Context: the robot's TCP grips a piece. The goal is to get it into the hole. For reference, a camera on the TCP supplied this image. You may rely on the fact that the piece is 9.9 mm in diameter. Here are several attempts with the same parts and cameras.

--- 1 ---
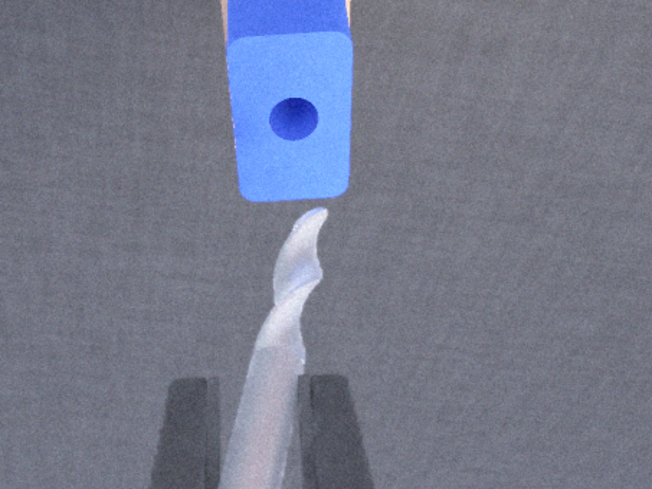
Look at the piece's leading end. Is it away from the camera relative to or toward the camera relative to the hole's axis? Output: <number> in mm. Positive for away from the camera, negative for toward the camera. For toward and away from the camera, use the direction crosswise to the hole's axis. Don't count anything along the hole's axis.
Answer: +1.3
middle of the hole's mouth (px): (293, 119)

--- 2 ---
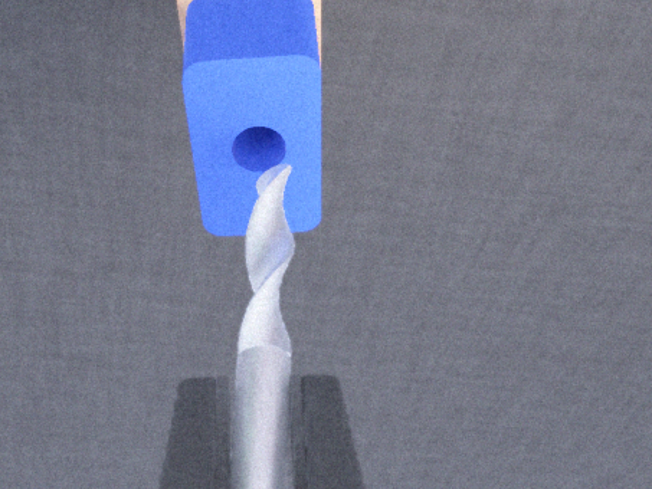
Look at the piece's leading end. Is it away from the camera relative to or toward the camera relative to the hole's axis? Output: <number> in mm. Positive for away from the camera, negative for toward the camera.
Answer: -3.0
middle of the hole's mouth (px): (259, 149)

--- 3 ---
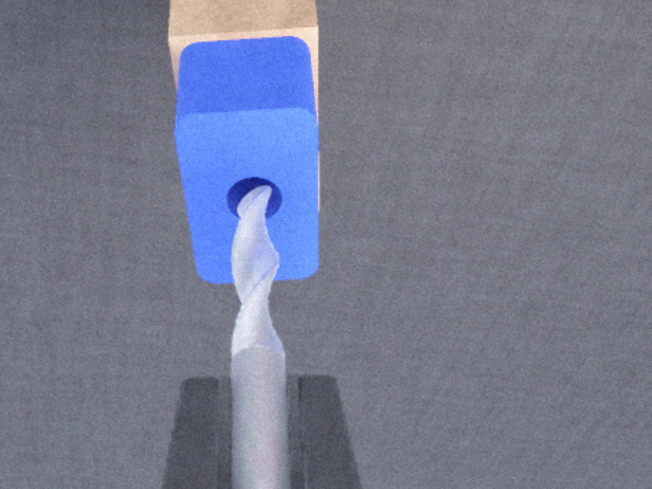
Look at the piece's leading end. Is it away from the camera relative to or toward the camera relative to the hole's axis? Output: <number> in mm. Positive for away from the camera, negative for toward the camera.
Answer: 0.0
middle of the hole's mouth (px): (254, 199)

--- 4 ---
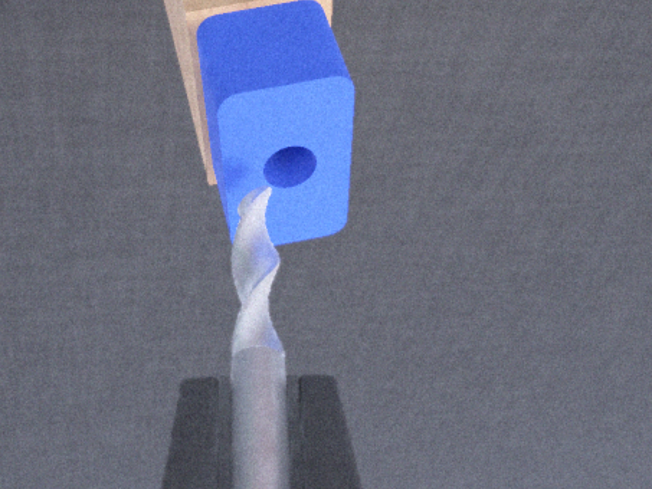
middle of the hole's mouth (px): (290, 167)

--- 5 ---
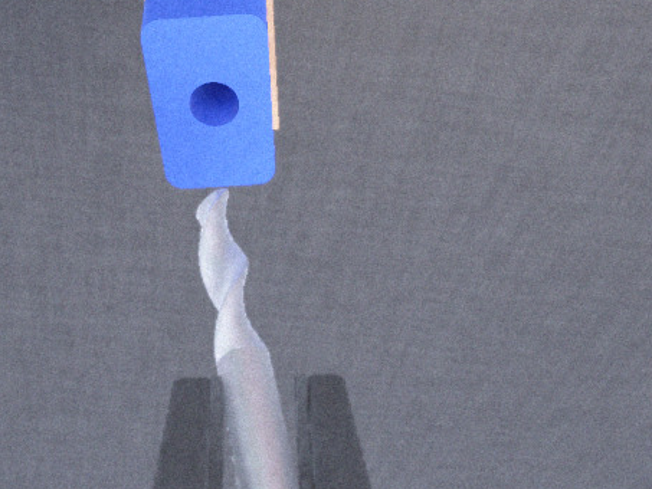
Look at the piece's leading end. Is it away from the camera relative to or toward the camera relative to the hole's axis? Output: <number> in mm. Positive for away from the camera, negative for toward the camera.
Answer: -0.5
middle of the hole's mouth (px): (214, 104)
